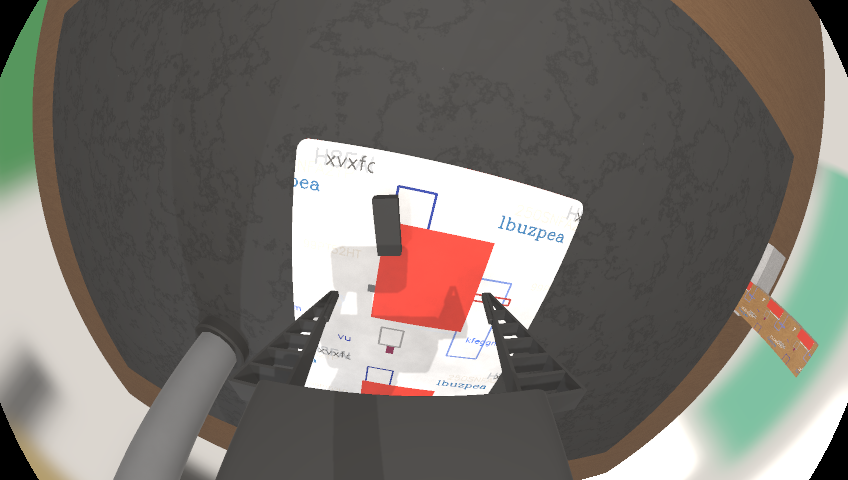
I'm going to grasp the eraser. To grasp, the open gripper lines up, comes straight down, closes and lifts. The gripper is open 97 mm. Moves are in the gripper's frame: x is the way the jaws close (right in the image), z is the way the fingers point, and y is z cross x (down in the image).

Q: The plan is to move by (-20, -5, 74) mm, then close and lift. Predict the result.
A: It's held firmly, and lifts cleanly.

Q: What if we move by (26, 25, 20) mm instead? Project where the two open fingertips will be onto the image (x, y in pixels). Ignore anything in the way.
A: (382, 305) and (505, 304)

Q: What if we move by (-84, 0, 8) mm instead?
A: (245, 281) and (359, 287)

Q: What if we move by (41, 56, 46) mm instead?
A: (404, 315) and (508, 313)

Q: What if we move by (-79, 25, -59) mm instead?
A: (219, 364) and (352, 388)

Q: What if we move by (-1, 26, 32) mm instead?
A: (351, 295) and (470, 297)

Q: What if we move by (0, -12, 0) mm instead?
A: (336, 278) and (483, 279)

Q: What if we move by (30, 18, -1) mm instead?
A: (383, 316) and (518, 314)

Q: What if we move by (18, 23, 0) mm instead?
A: (368, 320) and (502, 319)
